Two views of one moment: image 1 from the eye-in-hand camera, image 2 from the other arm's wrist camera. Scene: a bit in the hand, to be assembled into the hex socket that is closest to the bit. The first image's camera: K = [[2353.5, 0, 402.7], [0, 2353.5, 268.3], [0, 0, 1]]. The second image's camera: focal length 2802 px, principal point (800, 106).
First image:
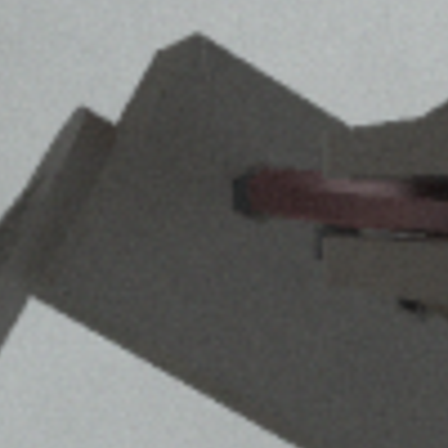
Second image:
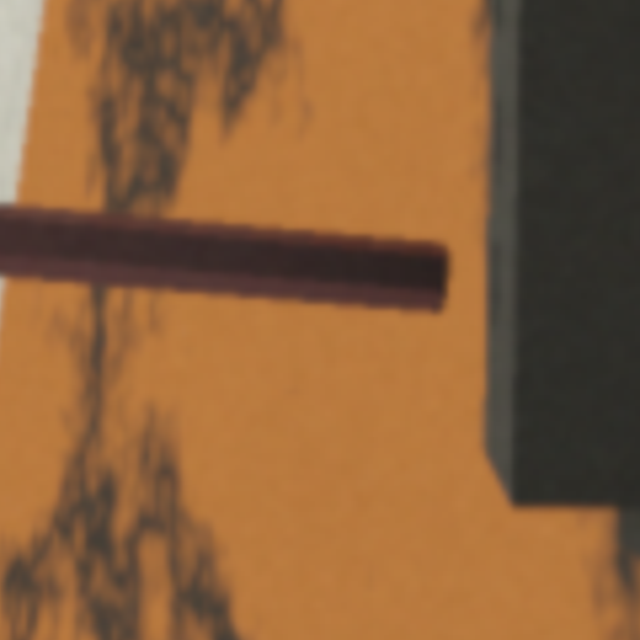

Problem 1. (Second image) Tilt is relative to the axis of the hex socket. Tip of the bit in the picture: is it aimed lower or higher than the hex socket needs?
lower
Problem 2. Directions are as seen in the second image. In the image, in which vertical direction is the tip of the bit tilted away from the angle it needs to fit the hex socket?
Down
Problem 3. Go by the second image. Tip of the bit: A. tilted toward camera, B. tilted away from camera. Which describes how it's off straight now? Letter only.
B
